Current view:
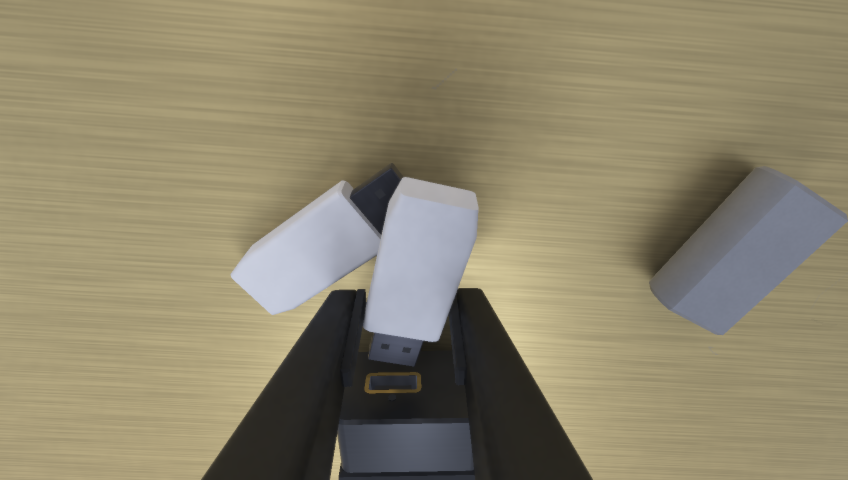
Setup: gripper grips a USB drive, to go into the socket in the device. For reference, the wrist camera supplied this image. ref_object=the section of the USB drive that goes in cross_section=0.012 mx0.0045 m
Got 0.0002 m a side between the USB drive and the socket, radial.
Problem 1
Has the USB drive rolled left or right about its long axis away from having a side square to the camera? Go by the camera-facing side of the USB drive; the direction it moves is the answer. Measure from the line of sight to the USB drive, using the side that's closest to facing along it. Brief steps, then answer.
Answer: Across its tip, its midline runs from (368, 352) to (415, 360)
Square to the camera, that would run from (369, 349) to (414, 363)
So it's rolled about 9° right
Answer: right
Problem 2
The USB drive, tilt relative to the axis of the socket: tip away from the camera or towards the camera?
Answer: away
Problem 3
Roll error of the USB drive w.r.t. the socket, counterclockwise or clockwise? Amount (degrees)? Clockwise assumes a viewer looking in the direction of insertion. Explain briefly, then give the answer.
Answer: Across its tip, its midline runs from (368, 352) to (415, 360)
Matched to the socket, that would run from (368, 352) to (415, 360)
So it's rolled about 0°
Answer: 0°
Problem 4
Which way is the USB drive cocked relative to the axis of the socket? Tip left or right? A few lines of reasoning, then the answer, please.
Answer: Tip at (391, 356)
30 mm back along its center line: (418, 264)
If it were straight, that would be at (386, 252)
The difference has a component of 31.1 px right
At about 4.59 px/mm, that's 31.1 / 4.59 = 6.8 mm
Its back end leans asin(6.8 / 30) = 13° that way, so its tip points left
Answer: left
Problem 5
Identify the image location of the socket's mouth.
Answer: (393, 382)
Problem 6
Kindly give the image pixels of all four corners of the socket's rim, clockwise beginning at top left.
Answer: (370, 375), (417, 375), (417, 389), (368, 390)
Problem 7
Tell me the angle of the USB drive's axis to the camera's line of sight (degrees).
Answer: 41°
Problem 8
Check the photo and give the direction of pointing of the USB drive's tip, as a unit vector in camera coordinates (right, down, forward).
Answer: [-0.23, 0.80, 0.55]
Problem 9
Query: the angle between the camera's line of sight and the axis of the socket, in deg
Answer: 45°
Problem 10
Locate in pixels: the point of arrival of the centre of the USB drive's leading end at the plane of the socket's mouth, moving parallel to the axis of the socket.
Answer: (393, 382)
